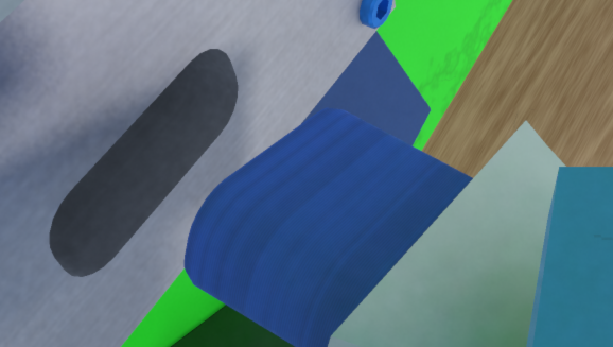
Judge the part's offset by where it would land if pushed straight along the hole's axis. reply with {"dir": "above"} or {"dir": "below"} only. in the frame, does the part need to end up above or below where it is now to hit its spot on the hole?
{"dir": "below"}
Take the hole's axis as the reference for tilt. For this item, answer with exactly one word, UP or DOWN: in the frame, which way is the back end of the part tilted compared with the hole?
DOWN
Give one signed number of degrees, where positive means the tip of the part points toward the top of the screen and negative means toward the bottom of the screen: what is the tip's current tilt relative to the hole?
3
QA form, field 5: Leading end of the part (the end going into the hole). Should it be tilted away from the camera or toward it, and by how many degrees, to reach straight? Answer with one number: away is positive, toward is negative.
7°
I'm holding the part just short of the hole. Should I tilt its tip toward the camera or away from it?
Away from the camera.
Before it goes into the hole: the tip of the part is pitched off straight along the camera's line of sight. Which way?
Toward the lens
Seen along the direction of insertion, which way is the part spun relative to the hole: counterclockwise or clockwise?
It's spun clockwise.
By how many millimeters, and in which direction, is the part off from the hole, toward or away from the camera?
3.8 mm away from the camera
